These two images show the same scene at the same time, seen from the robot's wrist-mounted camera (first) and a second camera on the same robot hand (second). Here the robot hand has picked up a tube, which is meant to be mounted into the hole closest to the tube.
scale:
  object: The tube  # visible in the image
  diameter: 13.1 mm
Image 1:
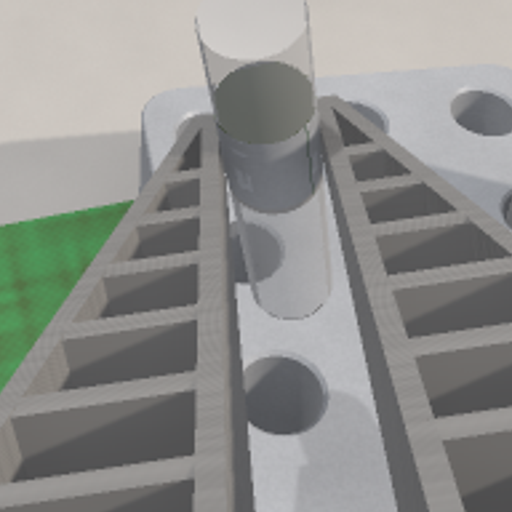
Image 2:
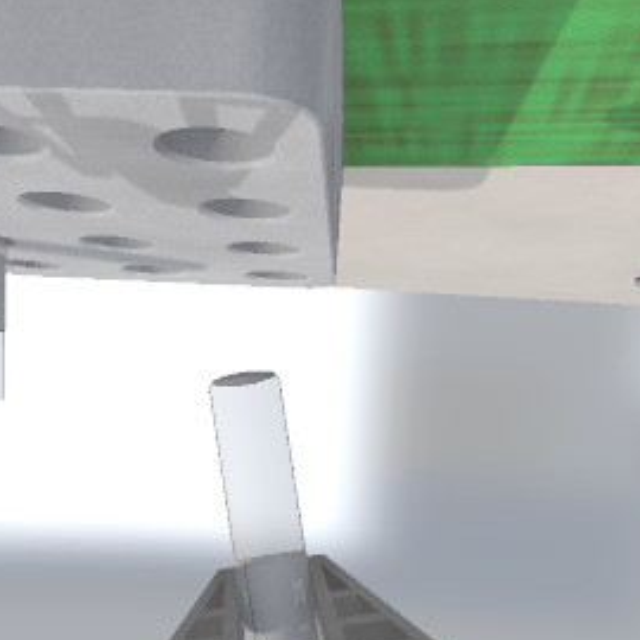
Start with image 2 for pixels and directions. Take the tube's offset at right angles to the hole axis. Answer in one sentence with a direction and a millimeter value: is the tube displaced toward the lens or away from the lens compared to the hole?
It is displaced 1 mm away from the lens.

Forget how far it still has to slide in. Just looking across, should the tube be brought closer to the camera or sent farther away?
closer

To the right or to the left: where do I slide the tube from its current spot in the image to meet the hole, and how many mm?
To the left, 1 mm

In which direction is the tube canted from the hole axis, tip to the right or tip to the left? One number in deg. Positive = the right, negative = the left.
-12

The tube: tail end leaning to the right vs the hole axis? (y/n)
yes

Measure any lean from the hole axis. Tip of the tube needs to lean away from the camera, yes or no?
No

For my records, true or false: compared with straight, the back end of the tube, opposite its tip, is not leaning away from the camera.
True

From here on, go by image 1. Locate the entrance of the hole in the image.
(279, 391)

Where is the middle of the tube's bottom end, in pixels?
(291, 285)

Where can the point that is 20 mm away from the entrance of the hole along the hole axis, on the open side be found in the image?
(292, 322)

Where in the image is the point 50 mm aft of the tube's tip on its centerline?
(263, 94)

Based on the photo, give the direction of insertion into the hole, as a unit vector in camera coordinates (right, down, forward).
[-0.10, 0.77, 0.64]

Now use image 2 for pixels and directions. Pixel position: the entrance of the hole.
(246, 212)

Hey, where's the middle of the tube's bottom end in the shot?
(243, 378)

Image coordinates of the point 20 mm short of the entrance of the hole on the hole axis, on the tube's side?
(240, 328)

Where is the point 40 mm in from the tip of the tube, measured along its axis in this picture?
(276, 597)

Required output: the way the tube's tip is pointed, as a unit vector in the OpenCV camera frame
[-0.15, -0.99, 0.02]

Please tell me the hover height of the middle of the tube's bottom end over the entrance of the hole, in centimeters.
2.9 cm

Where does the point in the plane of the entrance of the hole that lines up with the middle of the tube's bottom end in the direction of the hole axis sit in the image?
(252, 213)

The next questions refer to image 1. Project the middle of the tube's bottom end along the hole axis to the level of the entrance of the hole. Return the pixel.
(273, 387)
